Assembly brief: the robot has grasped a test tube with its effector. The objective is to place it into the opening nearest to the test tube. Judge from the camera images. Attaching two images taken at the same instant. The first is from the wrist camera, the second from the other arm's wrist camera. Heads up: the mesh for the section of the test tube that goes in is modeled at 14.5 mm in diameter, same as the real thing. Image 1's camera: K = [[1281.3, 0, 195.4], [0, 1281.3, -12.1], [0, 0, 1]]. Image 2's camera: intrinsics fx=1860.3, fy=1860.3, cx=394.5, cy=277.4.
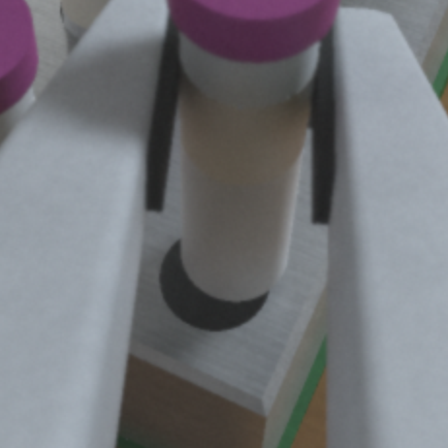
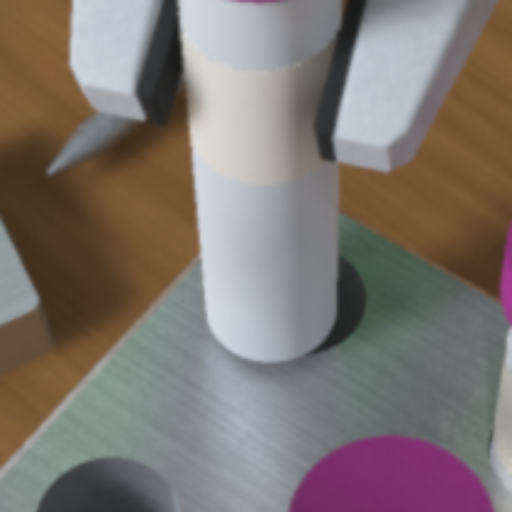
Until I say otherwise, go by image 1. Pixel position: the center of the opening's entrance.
[215, 277]
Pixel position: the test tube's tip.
[234, 254]
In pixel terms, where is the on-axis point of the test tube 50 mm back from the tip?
[248, 45]
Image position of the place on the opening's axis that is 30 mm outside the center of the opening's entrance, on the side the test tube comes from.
[219, 168]
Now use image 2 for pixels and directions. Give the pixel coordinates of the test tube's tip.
[271, 311]
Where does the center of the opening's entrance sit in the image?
[299, 298]
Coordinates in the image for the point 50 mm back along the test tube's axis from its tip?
[260, 4]
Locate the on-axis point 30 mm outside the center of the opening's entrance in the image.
[297, 131]
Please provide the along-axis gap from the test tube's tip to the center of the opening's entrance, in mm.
1.0 mm
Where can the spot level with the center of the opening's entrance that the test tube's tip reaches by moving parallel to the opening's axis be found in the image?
[272, 317]
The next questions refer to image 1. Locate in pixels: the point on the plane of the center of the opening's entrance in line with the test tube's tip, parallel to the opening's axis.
[234, 257]
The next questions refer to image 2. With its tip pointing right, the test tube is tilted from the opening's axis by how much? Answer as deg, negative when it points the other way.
0
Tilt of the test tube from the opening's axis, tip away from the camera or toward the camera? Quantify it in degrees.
0°
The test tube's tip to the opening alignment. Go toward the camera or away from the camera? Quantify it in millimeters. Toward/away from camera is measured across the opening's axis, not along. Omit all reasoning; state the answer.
Away, 2.4 mm
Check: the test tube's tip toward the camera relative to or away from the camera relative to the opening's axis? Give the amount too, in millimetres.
Toward, 2.4 mm
